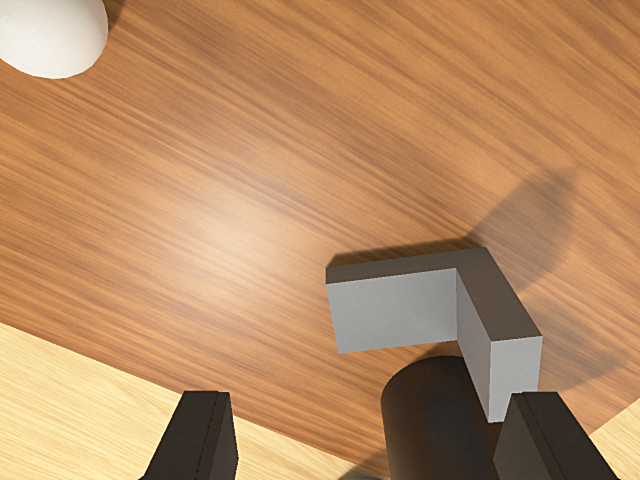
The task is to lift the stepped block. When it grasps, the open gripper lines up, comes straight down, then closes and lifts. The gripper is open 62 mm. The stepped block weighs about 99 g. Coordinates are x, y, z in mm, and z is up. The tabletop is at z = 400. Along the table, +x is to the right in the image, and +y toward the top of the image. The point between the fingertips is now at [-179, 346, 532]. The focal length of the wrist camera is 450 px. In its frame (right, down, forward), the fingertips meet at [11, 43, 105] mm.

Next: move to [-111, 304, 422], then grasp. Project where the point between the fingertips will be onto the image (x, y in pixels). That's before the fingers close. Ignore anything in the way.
[483, 296]

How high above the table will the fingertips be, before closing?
22 mm

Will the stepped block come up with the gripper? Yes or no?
Yes

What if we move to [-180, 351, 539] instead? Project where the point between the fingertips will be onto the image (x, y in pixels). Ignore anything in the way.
[368, 437]

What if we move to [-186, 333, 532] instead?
[336, 462]

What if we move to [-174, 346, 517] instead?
[380, 377]
